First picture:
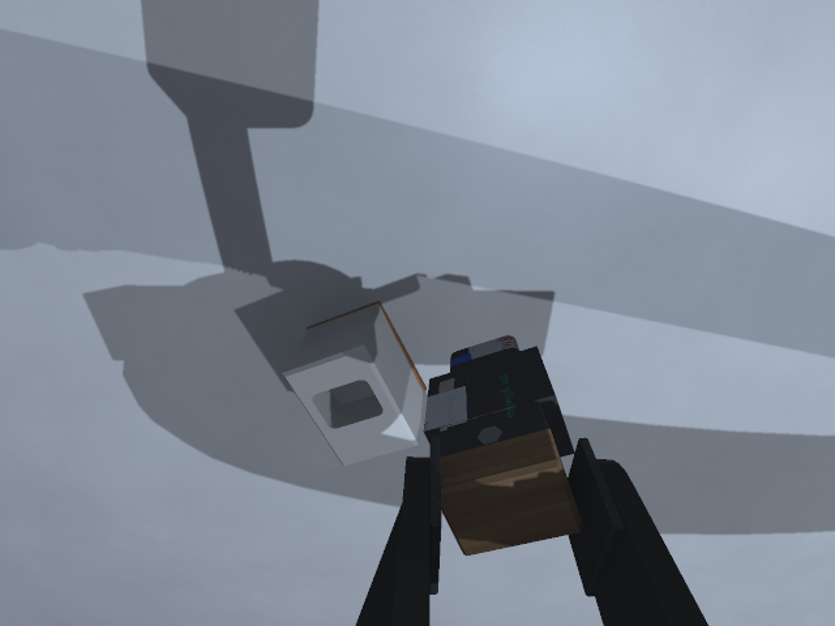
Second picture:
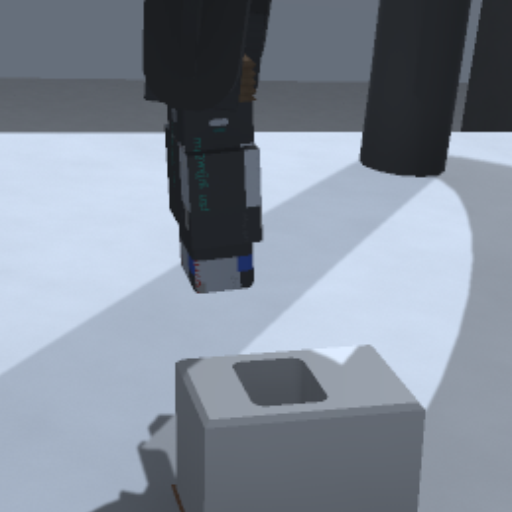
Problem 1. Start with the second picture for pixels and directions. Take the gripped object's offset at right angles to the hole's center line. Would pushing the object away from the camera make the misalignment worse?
Yes
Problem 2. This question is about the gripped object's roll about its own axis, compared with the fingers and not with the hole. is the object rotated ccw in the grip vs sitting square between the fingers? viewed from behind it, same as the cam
yes
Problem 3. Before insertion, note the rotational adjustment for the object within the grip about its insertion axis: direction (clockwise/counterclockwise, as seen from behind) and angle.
Clockwise, 22°
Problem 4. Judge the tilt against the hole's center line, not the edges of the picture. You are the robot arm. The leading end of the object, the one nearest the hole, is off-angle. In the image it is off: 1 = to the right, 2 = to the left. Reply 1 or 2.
1
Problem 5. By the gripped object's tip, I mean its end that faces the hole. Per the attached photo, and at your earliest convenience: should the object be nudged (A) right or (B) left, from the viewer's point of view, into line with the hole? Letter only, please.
A
